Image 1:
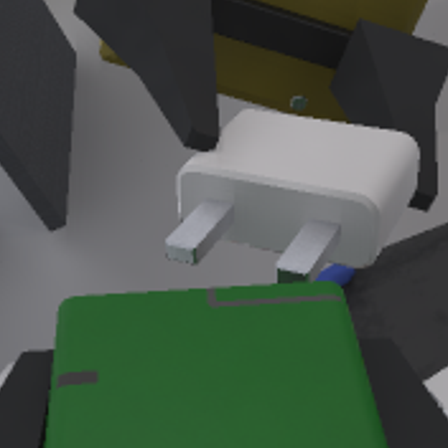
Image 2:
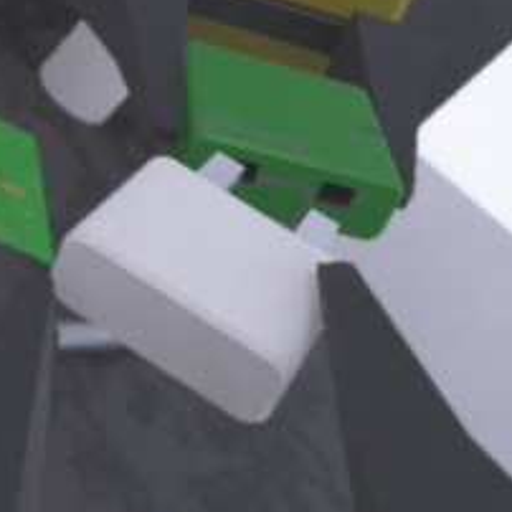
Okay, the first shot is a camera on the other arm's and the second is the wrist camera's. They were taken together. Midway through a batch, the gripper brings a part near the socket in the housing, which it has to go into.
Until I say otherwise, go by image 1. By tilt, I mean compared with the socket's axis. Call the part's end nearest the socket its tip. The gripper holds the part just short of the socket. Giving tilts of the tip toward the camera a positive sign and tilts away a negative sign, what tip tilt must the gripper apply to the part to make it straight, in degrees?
-6.3°

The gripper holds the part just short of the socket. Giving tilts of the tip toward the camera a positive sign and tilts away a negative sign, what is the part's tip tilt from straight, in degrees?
+6.3°

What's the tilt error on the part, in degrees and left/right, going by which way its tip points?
28.3° left

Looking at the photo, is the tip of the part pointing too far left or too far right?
It's pointing too far left.

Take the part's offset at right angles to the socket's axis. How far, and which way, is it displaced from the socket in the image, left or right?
5.4 mm right

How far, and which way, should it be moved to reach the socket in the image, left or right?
5.4 mm left

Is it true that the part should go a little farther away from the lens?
Yes

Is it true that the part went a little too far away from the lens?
No
